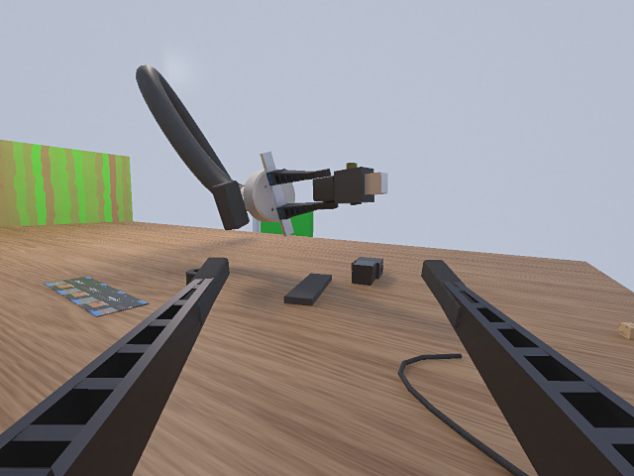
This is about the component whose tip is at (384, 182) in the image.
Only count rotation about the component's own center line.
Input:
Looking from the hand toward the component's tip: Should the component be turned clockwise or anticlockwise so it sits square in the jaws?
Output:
clockwise

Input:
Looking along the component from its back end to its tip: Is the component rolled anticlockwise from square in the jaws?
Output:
yes
